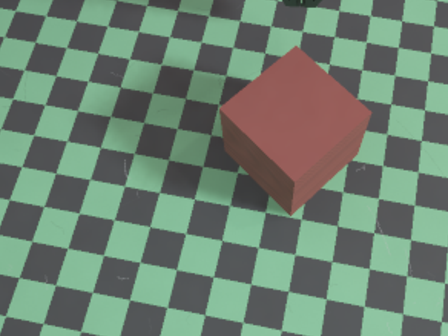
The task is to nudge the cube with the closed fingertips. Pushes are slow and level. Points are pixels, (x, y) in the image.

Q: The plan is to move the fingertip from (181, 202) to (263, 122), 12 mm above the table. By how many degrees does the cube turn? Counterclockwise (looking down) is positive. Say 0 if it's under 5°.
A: -40
